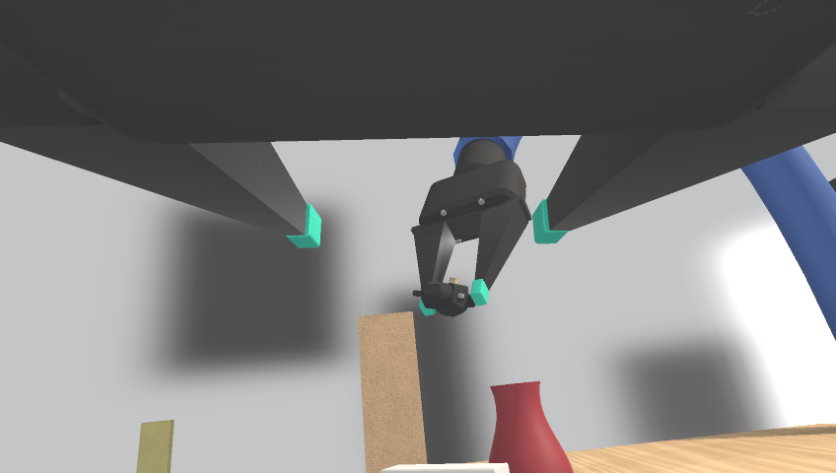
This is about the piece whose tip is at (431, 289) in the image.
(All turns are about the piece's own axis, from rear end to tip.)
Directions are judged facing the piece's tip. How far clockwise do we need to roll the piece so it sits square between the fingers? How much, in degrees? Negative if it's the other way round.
-15
